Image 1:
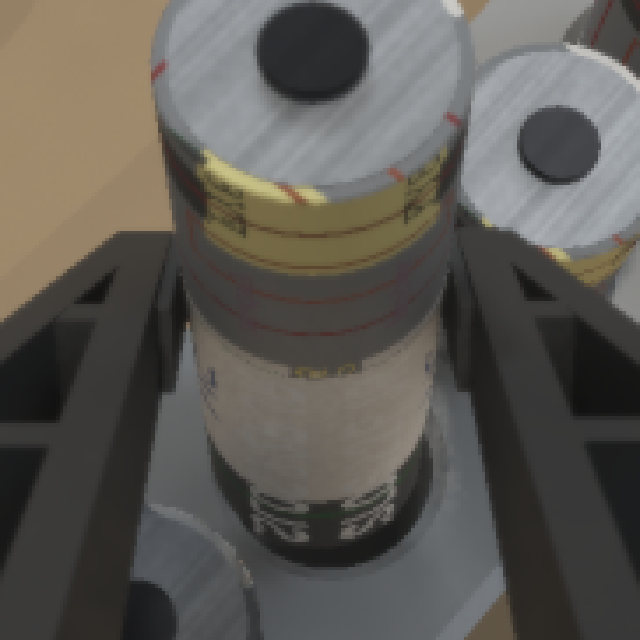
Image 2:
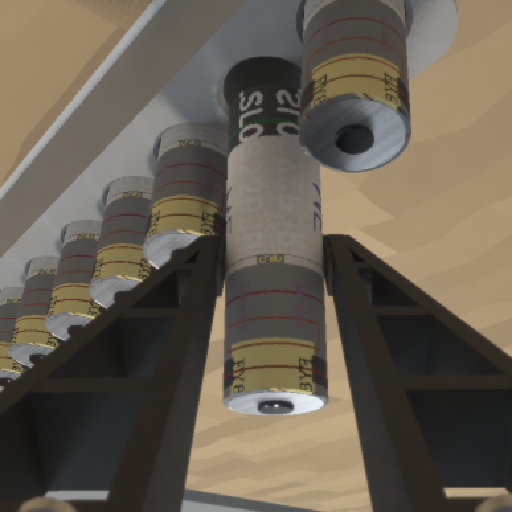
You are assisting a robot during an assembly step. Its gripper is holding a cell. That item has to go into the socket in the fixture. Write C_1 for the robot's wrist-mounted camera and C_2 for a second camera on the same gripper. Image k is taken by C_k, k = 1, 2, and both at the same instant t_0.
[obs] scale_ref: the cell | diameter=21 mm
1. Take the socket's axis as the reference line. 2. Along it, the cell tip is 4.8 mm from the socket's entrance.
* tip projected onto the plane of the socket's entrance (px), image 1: (313, 461)
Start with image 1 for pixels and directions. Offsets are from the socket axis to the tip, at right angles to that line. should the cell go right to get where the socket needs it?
yes
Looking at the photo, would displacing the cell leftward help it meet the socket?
No
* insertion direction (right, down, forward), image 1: [-0.05, 0.24, 0.97]
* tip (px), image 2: (273, 112)
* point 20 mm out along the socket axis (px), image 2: (262, 161)
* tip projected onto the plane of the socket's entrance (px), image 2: (274, 97)
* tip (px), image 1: (316, 450)
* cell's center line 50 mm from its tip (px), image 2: (274, 310)
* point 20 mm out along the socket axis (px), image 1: (343, 413)
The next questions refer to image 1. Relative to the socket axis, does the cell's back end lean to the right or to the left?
left
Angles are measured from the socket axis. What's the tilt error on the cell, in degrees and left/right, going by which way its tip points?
3.4° right
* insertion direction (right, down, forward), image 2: [0.05, -0.88, 0.48]
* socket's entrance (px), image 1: (329, 463)
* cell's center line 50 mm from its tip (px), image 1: (314, 208)
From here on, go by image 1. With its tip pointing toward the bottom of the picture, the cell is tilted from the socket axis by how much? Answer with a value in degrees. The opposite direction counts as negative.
7.3
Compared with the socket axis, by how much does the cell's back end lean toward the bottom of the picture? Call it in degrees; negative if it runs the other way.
-7.3
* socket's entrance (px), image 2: (267, 96)
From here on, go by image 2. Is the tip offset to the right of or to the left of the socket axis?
right
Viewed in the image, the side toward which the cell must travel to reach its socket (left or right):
Left
